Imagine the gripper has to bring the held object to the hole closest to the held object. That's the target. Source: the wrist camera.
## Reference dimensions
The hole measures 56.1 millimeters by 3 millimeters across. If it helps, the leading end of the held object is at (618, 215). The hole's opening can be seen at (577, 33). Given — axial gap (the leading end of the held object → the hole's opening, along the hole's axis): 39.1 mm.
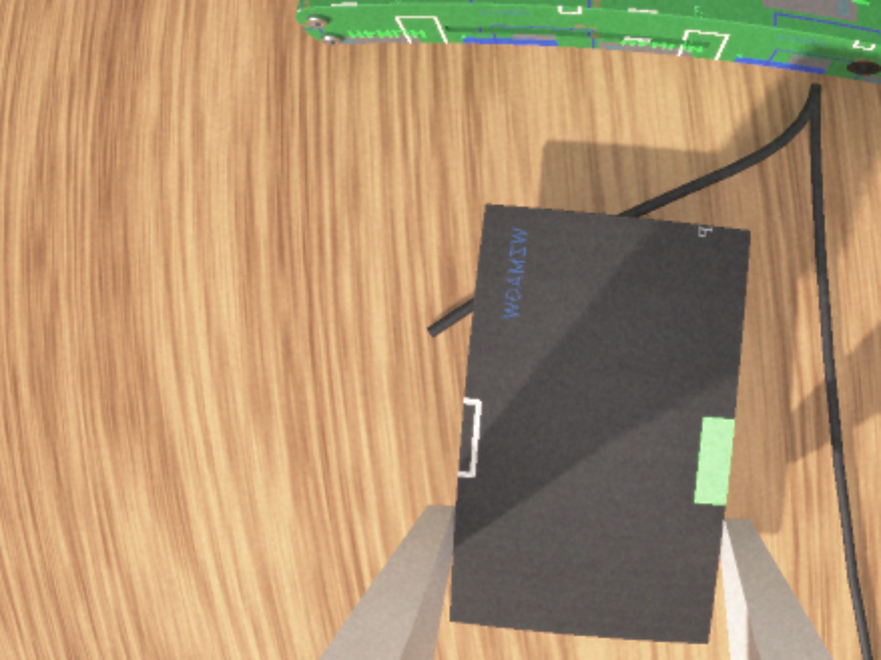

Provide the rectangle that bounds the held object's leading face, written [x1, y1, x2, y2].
[492, 203, 744, 230]
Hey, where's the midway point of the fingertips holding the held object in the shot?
(588, 523)
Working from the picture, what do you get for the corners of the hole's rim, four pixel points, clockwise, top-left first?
(445, 26), (710, 42), (708, 48), (447, 32)
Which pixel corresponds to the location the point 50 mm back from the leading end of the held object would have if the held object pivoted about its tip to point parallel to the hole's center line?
(602, 464)
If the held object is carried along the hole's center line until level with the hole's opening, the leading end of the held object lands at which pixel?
(630, 37)
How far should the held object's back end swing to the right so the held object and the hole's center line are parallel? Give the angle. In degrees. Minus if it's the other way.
2
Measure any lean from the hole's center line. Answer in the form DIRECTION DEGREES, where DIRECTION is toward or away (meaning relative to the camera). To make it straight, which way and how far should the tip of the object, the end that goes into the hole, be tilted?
toward 2
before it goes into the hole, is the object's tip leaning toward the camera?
no
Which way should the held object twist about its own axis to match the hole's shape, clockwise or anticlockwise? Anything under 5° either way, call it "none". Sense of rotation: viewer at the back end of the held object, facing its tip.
none
